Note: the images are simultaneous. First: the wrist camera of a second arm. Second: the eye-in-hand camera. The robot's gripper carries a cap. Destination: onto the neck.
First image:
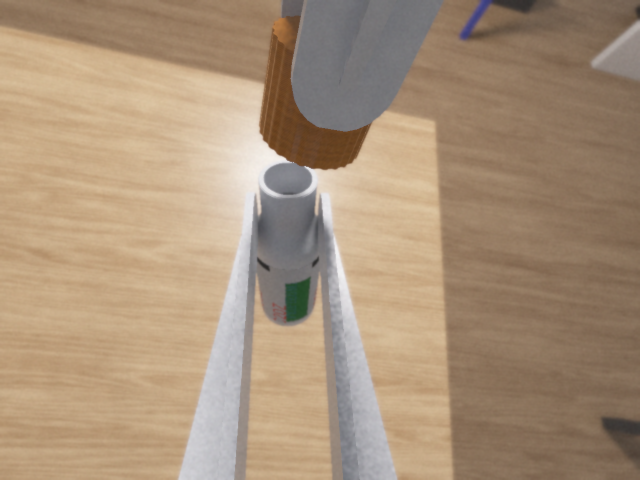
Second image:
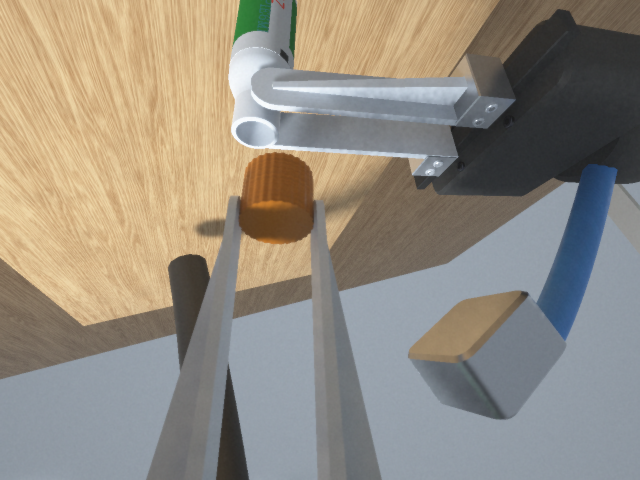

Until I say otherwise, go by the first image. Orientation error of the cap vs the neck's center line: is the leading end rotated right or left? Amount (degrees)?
11 degrees left

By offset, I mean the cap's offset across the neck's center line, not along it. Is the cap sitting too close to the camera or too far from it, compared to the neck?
Too close

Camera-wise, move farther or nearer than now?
Farther
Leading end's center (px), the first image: (310, 136)
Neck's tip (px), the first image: (288, 177)
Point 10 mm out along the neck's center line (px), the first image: (288, 151)
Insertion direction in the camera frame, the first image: [-0.07, 0.62, 0.78]
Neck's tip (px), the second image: (255, 134)
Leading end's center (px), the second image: (279, 178)
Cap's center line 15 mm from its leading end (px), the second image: (277, 210)
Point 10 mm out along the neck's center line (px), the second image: (253, 155)
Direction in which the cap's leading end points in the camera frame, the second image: [-0.02, -0.84, 0.54]
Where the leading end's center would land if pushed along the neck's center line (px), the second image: (282, 129)
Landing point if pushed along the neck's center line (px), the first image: (306, 201)
